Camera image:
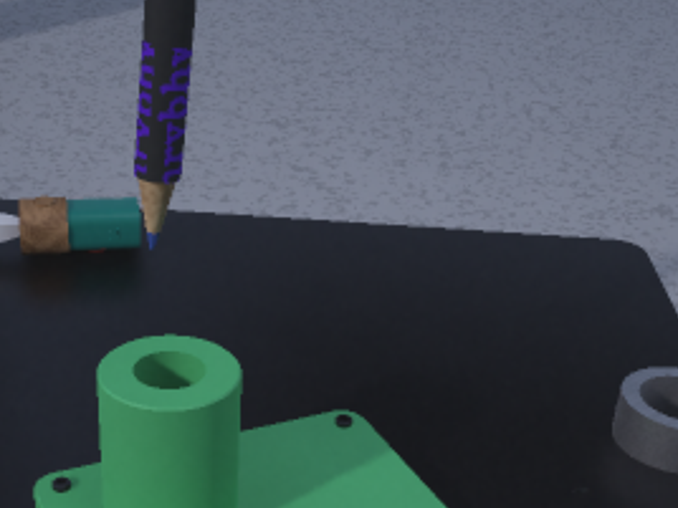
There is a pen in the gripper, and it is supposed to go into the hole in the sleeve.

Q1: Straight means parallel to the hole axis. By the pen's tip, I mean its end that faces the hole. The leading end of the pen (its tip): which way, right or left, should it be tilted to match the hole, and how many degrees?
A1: Right, 5°

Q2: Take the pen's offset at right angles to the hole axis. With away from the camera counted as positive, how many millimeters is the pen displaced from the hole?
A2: 3 mm

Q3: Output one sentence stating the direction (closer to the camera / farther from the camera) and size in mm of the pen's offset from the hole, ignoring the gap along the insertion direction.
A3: The pen is 3 mm farther from the camera.

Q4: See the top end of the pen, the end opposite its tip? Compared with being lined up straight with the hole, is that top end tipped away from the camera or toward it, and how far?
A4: Away from the camera, 2 degrees.

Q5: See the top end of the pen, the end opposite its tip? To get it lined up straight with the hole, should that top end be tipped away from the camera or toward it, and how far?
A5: Toward the camera, 2 degrees.

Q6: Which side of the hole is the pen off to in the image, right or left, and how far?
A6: Left, 3 mm

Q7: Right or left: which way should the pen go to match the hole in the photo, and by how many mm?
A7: Right, 3 mm
